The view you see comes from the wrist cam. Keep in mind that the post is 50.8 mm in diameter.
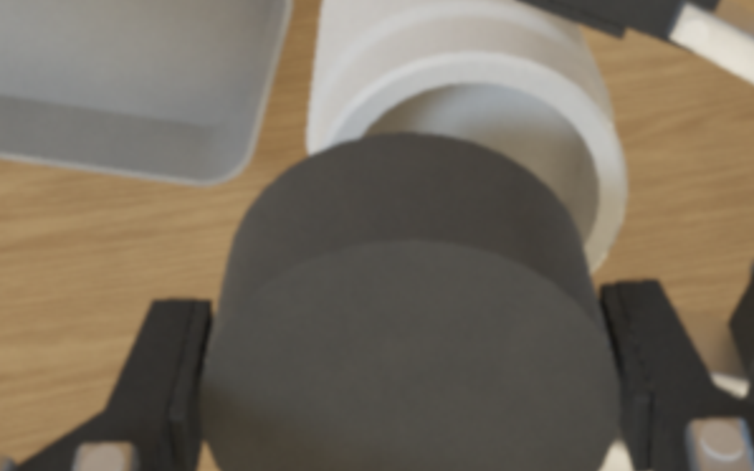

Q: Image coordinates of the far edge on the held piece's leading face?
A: [421, 423]
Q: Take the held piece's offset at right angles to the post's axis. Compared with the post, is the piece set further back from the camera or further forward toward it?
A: Further back
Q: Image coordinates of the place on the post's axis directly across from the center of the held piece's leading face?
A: [476, 244]
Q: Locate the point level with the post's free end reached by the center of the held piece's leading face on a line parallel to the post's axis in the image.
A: [404, 238]
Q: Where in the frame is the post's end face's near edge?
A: [458, 61]
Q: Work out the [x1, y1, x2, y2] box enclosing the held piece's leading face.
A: [226, 130, 588, 423]
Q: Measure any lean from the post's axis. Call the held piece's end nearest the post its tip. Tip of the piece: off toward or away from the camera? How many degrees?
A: Toward, 3°
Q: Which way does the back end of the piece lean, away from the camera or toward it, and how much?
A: Away from the camera, 3 degrees.
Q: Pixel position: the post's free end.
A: [469, 199]
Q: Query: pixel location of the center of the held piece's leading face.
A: [406, 285]
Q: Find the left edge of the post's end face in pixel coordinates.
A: [317, 212]
